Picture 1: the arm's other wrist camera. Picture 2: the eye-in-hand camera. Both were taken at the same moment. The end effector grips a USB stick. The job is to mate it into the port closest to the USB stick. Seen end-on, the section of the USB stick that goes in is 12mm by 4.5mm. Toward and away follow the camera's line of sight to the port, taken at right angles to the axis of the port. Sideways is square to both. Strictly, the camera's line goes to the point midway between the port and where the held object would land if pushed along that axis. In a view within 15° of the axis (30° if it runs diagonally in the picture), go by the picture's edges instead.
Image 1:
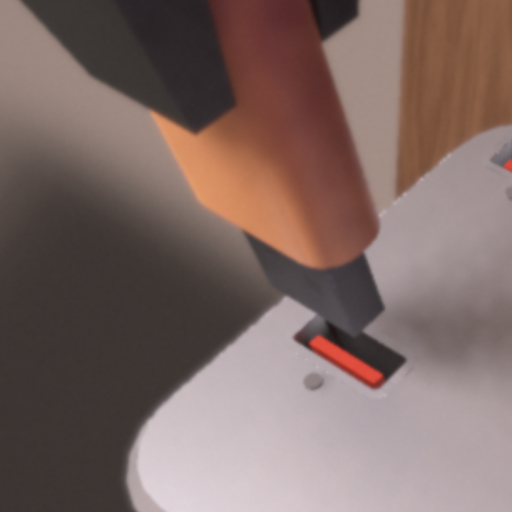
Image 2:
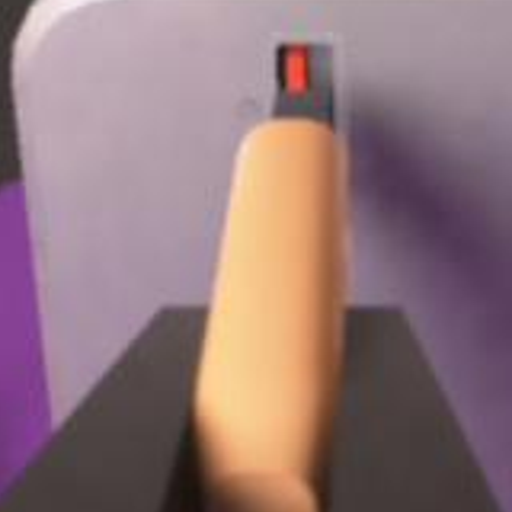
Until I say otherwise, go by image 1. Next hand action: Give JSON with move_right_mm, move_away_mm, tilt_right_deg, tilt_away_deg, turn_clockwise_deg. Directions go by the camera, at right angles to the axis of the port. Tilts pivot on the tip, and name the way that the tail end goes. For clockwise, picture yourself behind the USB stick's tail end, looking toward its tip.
{"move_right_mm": -0.1, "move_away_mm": -0.1, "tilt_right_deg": 0, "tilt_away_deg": 0, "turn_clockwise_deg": 0}
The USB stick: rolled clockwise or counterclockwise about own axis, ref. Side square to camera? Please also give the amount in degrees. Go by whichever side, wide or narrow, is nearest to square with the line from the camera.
28 degrees counterclockwise
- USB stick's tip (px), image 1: (327, 298)
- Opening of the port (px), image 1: (349, 349)
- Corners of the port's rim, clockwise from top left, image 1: (290, 338), (324, 308), (409, 359), (376, 392)
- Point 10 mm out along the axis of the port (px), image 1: (322, 287)
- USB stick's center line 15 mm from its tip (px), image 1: (278, 185)
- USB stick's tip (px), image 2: (303, 150)
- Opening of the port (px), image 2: (305, 107)
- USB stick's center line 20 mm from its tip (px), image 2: (290, 279)
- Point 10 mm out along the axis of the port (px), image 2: (300, 161)
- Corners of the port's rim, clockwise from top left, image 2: (274, 43), (333, 43), (335, 169), (279, 169)
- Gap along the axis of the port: 0.0082 m
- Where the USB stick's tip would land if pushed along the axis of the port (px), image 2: (307, 107)
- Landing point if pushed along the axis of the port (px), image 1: (350, 348)
